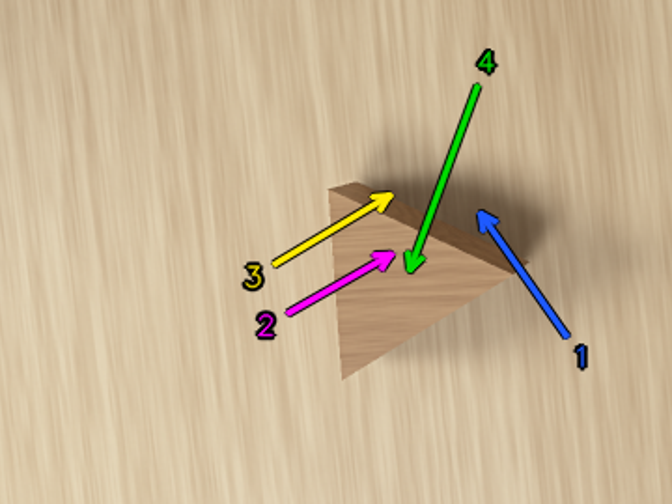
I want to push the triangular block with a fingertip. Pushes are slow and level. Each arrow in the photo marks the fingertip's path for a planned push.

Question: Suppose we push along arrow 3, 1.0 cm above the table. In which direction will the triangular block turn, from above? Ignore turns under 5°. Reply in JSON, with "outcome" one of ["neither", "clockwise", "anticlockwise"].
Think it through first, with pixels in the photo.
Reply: The push goes from (274, 264) to (389, 195).
In the photo, it goes mostly right.
The center of mass is at (406, 274).
The push's line passes above the center of mass.
Pushing right, above the center of mass, turns it clockwise.
Answer: {"outcome": "clockwise"}
